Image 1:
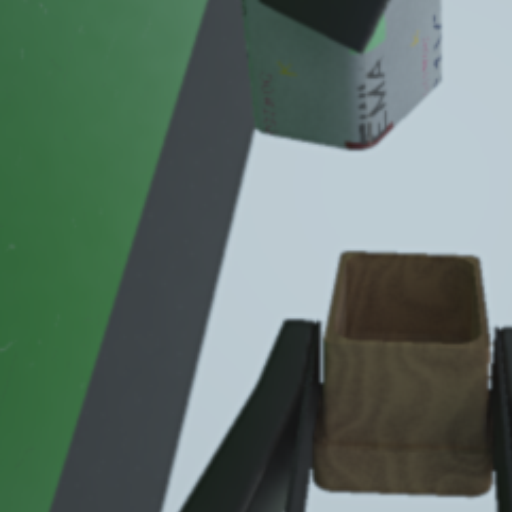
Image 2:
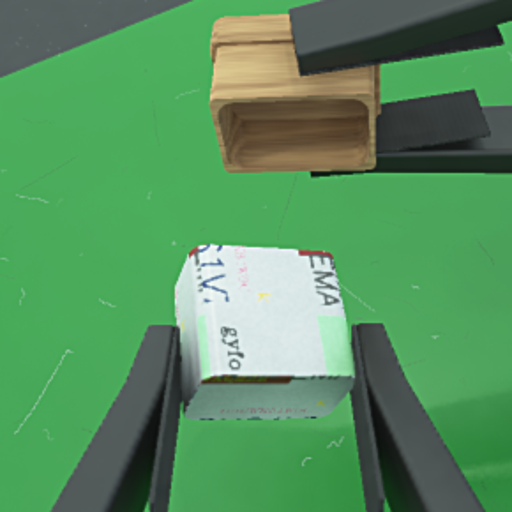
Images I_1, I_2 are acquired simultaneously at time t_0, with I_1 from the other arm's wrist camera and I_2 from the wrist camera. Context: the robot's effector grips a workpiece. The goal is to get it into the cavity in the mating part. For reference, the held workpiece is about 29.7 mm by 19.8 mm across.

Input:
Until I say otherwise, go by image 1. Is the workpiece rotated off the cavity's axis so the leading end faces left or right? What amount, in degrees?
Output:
right, 3 degrees
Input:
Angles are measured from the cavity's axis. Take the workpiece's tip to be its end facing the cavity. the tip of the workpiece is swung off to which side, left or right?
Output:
right
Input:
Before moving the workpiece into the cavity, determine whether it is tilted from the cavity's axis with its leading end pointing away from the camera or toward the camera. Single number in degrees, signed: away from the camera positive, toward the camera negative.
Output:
10
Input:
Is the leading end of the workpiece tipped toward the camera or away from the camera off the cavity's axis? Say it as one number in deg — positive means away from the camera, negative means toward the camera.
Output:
10
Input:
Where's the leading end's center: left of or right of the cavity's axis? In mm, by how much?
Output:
left, 9 mm
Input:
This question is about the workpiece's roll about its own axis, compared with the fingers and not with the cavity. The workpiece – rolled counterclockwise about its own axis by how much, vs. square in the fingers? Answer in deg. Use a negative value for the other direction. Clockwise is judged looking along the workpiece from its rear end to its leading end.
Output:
-17
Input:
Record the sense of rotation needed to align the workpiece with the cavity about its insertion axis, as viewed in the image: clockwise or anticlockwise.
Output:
anticlockwise
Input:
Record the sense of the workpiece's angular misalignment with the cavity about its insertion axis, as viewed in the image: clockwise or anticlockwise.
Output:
clockwise
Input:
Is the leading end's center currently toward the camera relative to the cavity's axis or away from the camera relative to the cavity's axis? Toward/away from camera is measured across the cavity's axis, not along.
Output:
away
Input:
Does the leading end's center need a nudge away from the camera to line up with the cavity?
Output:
no
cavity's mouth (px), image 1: (408, 294)
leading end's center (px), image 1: (353, 102)
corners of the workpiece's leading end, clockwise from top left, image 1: (247, 131), (340, 59), (448, 76), (367, 154)
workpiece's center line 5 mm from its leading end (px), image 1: (351, 72)
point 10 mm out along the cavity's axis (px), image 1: (410, 235)
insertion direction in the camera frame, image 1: [-0.03, 0.94, 0.33]
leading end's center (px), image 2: (253, 273)
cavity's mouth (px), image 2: (295, 135)
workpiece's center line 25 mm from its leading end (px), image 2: (269, 389)
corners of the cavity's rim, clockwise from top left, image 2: (214, 103), (368, 97), (370, 166), (229, 169)
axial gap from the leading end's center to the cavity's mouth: 29 mm
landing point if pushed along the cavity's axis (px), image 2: (261, 166)
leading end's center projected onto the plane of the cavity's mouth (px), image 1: (350, 271)
